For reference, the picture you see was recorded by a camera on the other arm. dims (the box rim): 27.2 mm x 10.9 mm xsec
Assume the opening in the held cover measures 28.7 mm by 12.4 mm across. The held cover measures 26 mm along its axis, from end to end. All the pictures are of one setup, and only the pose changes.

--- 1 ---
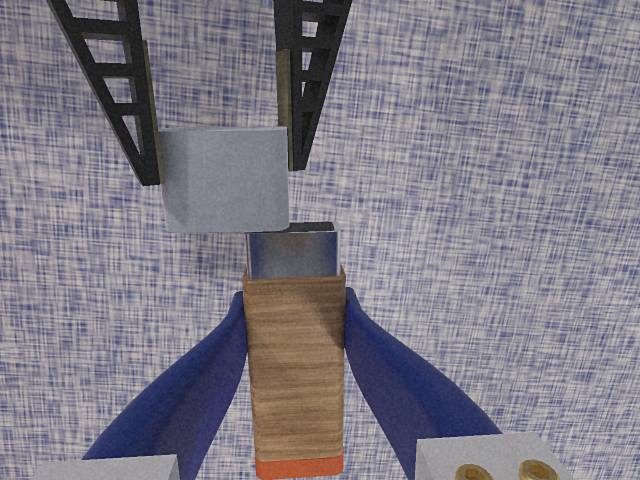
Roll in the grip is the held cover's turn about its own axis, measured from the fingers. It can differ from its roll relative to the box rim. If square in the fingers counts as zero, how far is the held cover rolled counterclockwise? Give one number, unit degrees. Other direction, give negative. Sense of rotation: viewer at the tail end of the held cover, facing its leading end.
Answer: -28
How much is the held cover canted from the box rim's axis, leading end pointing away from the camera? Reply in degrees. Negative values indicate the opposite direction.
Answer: 0
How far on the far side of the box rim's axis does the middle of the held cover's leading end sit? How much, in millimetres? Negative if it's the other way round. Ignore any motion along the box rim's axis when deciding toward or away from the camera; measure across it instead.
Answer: -1.2
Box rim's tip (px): (292, 227)
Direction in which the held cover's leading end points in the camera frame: [0.01, 0.95, 0.32]

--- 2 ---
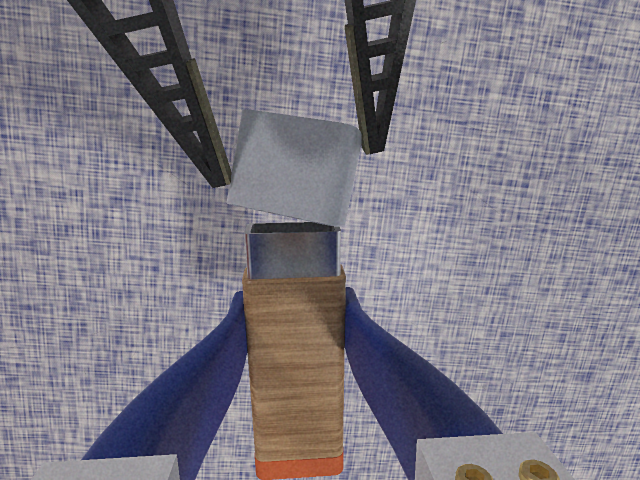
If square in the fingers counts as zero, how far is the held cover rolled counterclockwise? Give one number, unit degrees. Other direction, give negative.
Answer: -17
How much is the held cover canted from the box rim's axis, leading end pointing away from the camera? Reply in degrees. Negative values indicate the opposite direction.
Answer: -12
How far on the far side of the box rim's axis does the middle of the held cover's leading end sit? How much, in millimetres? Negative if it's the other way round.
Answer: -1.7
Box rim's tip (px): (292, 227)
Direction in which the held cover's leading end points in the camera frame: [-0.19, 0.98, 0.10]
